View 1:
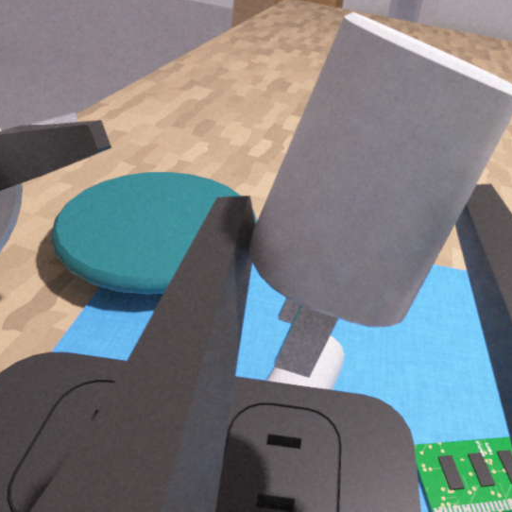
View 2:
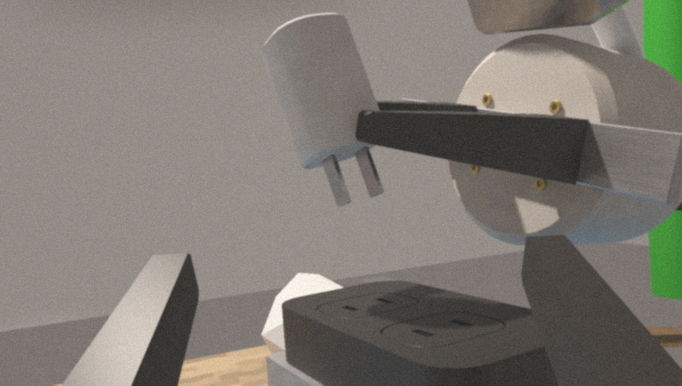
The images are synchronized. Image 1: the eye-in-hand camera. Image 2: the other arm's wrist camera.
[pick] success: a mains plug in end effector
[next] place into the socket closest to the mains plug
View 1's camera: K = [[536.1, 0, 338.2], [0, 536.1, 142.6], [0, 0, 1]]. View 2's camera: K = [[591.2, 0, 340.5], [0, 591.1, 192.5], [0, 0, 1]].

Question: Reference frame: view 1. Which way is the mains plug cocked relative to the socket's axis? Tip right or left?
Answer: Left
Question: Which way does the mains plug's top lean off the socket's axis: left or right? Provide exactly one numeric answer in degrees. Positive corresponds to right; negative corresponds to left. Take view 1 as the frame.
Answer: +14
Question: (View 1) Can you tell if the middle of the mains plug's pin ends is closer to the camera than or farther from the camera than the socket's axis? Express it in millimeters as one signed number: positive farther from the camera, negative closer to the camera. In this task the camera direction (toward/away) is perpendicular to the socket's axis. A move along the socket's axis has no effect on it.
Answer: 0
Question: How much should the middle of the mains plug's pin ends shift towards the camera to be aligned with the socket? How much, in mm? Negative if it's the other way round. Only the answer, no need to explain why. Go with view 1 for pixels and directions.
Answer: 0
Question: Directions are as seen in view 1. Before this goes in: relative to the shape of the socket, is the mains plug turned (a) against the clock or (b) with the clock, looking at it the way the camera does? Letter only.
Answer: a
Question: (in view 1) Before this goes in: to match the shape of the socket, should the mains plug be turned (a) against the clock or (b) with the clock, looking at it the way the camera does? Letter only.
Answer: b
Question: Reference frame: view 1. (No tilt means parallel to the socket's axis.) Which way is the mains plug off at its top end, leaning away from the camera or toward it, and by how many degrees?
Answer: Away from the camera, 9°
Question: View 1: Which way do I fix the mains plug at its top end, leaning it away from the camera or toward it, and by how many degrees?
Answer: Toward the camera, 9°
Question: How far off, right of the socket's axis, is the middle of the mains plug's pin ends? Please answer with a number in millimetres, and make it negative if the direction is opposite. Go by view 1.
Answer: -2
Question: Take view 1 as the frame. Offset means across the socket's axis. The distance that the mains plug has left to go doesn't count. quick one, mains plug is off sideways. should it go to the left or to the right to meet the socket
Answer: to the right
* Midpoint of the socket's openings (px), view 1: (280, 470)
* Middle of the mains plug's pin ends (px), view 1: (292, 345)
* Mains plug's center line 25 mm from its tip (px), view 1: (349, 225)
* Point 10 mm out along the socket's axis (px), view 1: (285, 437)
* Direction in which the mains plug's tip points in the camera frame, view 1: [-0.40, 0.88, 0.25]
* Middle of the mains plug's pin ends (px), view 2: (361, 200)
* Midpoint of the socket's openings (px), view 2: (367, 304)
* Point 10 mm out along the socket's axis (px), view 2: (365, 273)
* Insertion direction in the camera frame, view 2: [0.08, 1.00, 0.05]
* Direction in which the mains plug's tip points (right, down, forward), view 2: [0.33, 0.94, -0.09]
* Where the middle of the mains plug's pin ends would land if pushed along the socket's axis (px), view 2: (369, 305)
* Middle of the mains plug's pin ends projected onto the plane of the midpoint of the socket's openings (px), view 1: (272, 467)
